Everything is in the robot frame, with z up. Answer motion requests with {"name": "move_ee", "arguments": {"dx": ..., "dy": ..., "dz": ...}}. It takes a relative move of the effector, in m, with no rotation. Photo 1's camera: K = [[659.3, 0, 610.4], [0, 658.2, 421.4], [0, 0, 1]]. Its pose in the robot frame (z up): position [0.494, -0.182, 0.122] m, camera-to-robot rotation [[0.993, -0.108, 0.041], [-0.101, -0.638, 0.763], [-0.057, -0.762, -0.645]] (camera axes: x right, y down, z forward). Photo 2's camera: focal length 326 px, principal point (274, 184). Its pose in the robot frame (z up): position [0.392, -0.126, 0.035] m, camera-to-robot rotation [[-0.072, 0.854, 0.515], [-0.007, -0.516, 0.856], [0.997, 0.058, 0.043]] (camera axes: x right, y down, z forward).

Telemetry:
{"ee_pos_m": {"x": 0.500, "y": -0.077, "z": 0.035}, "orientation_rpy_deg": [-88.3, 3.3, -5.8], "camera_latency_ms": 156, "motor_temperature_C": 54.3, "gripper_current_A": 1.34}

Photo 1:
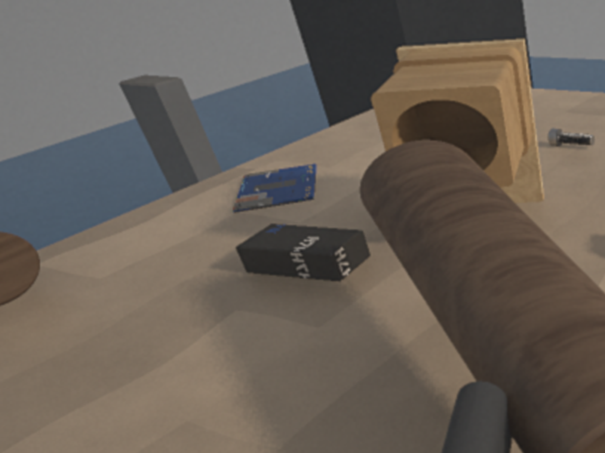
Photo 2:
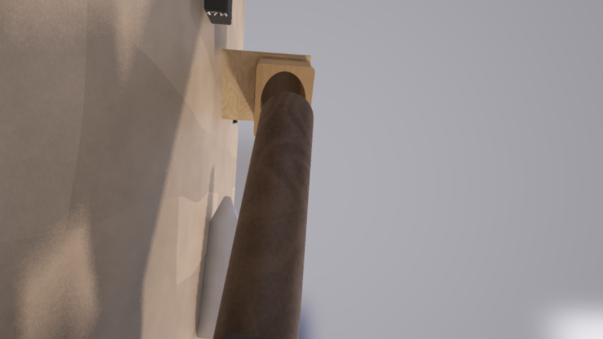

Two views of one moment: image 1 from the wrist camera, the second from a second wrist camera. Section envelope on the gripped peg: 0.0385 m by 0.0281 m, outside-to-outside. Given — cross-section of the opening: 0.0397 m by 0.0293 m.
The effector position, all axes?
{"x": 0.500, "y": -0.077, "z": 0.035}
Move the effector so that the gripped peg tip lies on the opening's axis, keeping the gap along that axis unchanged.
{"name": "move_ee", "arguments": {"dx": 0.000, "dy": 0.000, "dz": 0.000}}
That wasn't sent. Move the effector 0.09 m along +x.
{"name": "move_ee", "arguments": {"dx": 0.090, "dy": 0.000, "dz": 0.000}}
